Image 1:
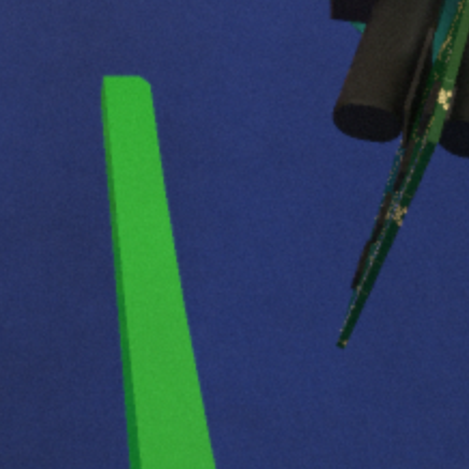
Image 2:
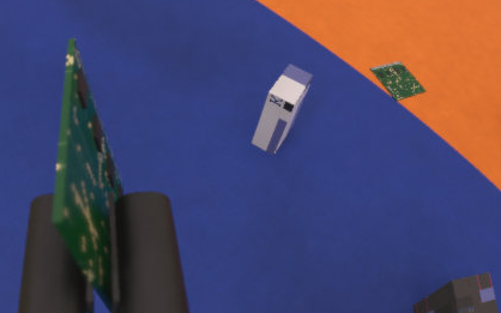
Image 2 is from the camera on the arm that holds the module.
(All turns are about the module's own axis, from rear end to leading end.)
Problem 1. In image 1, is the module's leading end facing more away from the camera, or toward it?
toward

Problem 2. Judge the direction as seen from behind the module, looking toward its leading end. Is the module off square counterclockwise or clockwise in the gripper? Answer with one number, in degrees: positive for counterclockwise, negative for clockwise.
13

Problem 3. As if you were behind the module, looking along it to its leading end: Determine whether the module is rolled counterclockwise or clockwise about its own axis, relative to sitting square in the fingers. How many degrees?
counterclockwise, 13 degrees
